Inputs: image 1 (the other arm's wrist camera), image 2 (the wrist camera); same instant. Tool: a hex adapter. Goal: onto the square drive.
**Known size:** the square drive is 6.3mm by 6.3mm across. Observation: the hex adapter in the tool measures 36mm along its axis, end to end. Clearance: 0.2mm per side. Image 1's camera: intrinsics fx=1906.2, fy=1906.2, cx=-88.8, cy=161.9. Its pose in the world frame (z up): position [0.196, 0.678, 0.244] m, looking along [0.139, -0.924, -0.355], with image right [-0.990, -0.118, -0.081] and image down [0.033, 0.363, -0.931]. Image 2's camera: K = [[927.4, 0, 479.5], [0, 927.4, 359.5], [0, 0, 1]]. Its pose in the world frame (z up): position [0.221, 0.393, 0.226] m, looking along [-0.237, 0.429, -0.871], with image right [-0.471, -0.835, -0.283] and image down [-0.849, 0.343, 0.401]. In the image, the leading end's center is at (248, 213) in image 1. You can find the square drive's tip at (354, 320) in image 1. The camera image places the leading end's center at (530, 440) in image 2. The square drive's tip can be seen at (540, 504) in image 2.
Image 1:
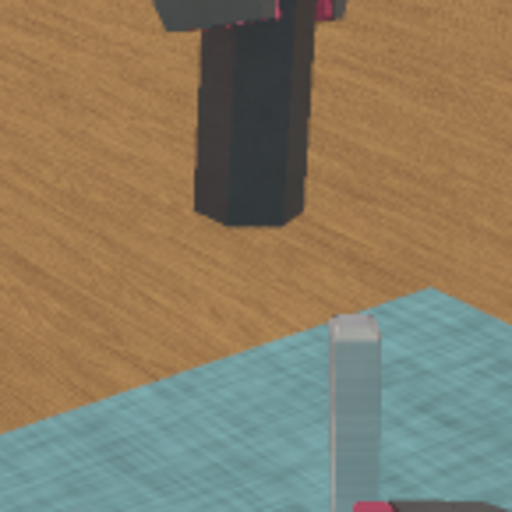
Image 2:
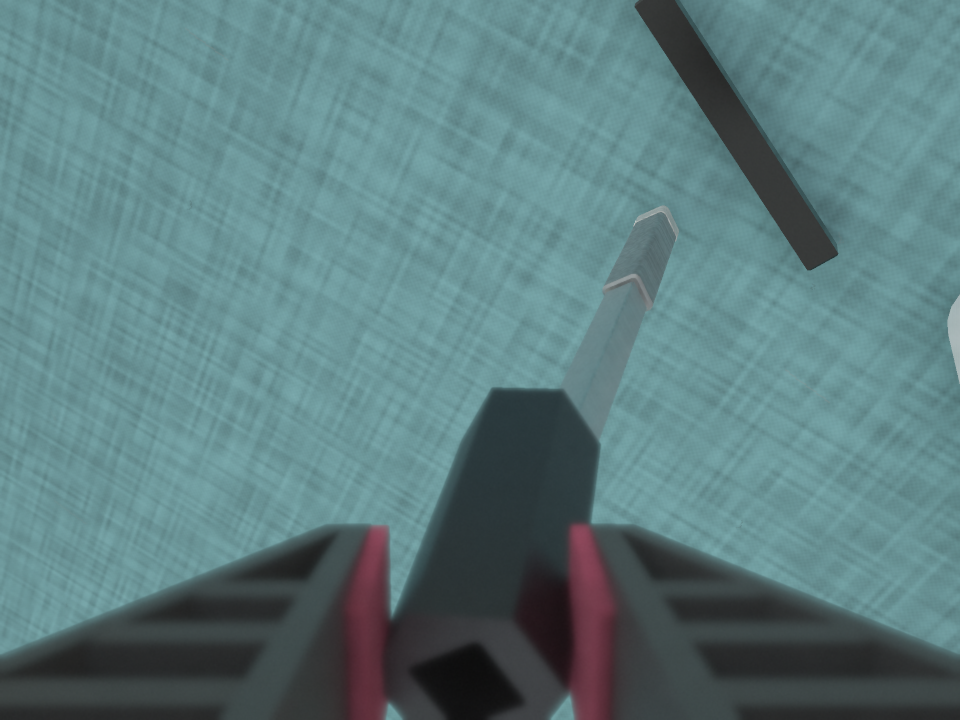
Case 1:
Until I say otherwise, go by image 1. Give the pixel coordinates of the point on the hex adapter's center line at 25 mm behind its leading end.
(257, 34)
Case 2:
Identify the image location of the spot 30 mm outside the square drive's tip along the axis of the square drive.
(354, 108)
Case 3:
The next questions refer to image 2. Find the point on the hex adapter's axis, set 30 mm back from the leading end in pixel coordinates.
(480, 633)
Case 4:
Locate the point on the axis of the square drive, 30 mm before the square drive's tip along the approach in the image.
(471, 667)
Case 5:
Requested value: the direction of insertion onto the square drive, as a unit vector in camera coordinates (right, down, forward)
[0.28, -0.40, 0.87]
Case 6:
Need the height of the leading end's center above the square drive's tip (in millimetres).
12.2 mm
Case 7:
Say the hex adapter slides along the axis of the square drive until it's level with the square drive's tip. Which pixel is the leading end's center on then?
(554, 392)
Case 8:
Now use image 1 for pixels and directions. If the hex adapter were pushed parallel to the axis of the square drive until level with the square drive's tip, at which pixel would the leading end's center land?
(250, 293)
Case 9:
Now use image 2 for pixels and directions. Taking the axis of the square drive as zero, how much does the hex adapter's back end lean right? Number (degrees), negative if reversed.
6
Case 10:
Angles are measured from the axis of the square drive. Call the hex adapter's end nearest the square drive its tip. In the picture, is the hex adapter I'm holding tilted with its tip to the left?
Yes
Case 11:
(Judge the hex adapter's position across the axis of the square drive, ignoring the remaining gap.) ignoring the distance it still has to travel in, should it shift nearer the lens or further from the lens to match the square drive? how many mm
further from the lens, 15.6 mm
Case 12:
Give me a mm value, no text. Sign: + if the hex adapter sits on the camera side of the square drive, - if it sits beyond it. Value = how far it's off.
15.6
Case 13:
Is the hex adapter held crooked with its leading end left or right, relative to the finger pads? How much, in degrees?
Right, 10°
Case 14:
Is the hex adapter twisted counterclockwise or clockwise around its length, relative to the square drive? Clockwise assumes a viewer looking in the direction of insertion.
Counterclockwise
